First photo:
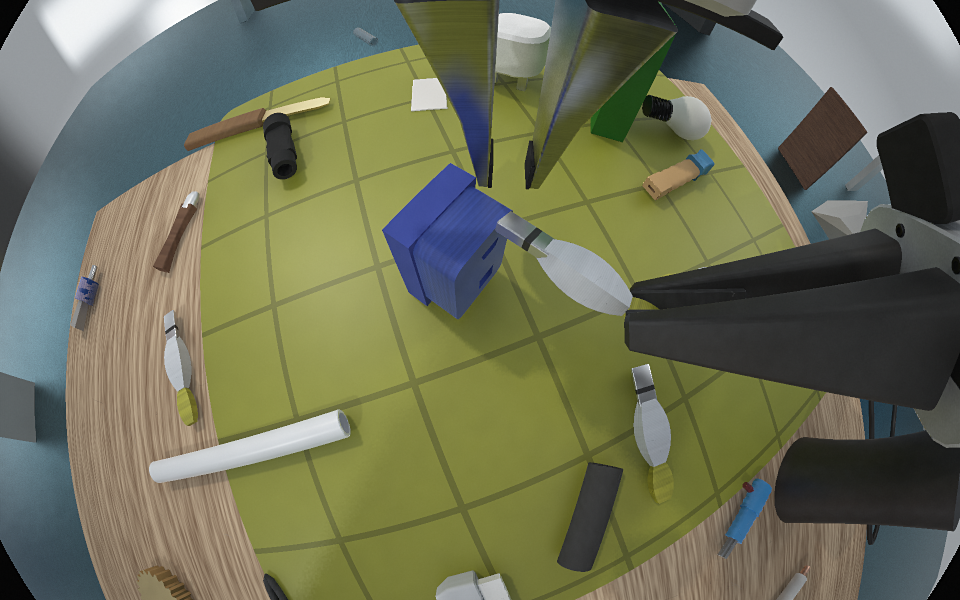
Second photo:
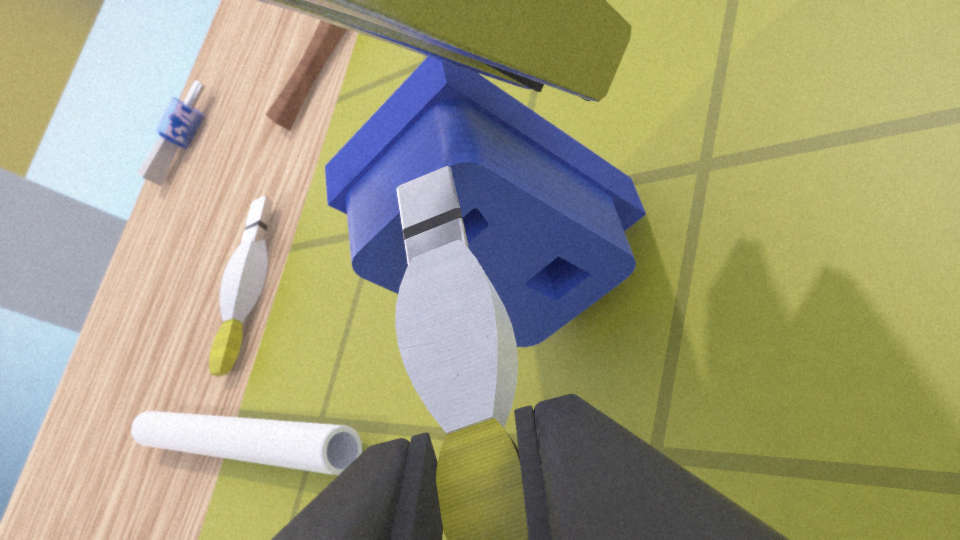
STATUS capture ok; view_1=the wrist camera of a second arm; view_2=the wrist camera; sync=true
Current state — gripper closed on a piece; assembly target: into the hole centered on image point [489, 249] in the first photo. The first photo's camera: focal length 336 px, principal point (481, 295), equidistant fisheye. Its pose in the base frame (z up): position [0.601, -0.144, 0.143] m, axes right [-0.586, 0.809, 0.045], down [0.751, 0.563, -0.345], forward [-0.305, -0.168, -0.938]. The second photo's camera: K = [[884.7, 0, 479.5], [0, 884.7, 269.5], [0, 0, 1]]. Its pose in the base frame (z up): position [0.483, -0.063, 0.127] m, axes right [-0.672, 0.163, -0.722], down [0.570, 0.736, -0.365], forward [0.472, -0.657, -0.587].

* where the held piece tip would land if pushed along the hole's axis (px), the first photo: (501, 221)
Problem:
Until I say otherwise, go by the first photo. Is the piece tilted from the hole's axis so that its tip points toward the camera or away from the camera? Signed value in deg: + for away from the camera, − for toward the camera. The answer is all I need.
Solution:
0
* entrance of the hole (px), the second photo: (465, 230)
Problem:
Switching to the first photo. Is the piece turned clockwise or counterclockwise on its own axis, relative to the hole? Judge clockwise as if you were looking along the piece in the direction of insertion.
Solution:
clockwise
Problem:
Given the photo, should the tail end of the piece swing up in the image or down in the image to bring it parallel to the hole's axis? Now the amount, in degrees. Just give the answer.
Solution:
0°
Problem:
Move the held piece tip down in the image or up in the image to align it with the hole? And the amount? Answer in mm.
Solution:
down, 9.9 mm
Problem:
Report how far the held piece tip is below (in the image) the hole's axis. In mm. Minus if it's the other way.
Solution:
-9.9
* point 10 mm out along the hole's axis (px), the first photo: (514, 265)
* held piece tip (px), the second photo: (428, 185)
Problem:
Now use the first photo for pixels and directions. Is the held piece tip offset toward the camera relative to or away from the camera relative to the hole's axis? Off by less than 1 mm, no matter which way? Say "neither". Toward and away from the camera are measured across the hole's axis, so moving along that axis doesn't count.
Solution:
toward
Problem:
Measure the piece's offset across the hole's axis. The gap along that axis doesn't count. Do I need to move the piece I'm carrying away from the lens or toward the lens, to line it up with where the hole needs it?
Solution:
I need to move it away from the lens.
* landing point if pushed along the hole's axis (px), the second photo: (427, 183)
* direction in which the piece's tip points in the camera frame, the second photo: [-0.17, -0.73, 0.66]
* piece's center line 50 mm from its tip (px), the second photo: (479, 454)
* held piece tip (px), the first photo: (502, 221)
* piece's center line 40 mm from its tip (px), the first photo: (609, 293)
